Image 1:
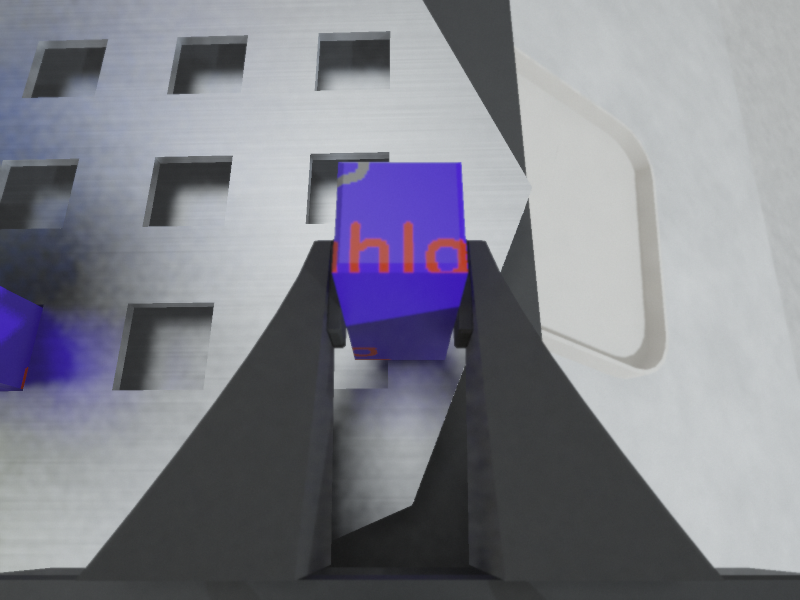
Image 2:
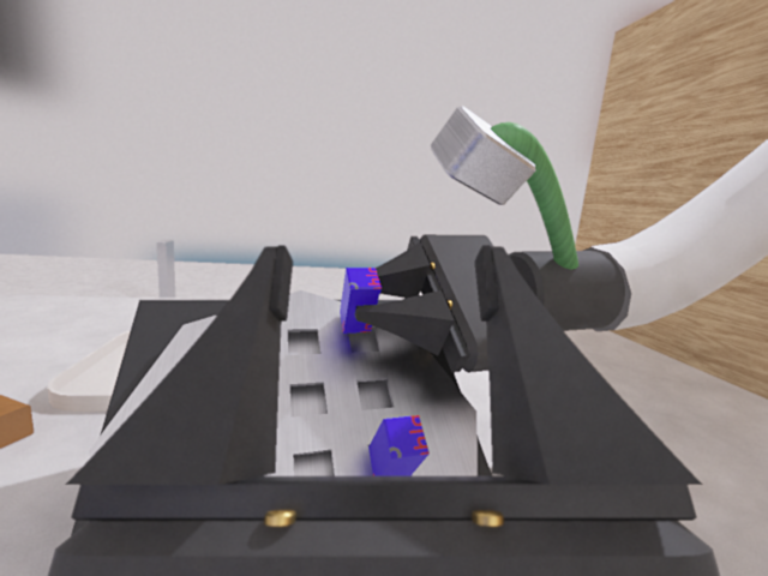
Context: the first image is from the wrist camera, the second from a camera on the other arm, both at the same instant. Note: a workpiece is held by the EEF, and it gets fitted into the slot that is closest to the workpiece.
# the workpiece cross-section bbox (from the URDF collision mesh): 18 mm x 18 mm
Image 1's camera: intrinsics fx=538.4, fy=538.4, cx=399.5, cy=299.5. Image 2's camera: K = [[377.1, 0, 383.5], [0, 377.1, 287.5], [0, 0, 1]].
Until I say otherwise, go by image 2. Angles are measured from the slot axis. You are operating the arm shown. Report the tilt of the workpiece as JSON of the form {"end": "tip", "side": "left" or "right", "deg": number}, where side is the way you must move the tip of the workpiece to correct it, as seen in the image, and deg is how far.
{"end": "tip", "side": "left", "deg": 4}
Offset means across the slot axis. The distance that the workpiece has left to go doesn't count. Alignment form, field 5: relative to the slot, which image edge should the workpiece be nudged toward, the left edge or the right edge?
Right edge
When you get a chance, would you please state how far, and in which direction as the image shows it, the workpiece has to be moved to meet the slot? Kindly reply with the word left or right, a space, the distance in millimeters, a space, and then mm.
right 8.8 mm
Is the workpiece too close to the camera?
No.
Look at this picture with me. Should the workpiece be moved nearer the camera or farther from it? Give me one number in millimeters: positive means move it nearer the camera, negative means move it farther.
+9.4 mm
